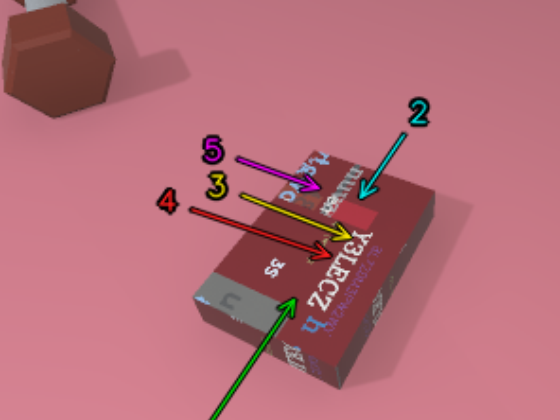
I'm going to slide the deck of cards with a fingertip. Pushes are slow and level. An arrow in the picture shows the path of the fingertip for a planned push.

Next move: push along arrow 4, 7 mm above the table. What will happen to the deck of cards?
It slides along with almost no turn.
